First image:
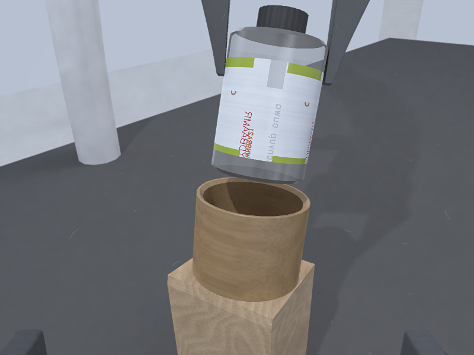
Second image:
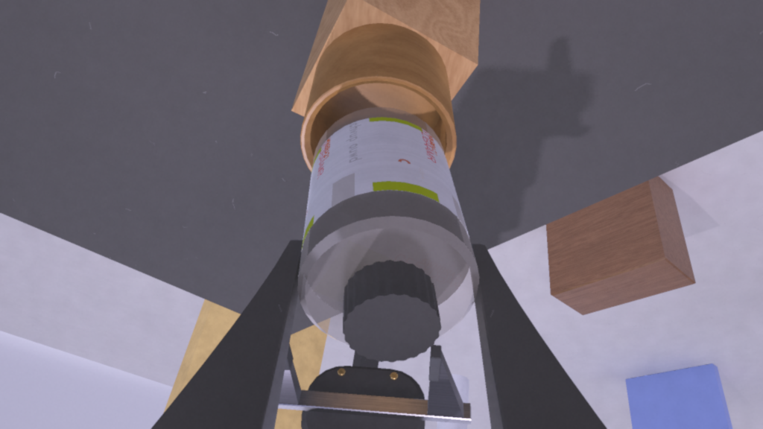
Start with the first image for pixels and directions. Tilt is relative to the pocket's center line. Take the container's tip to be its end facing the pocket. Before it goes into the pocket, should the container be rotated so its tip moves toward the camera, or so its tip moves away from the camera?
It should be rotated so its tip moves away from the camera.

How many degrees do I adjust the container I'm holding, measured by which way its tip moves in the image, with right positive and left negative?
3.2°

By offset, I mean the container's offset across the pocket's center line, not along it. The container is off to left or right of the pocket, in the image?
Right

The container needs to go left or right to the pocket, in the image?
Left
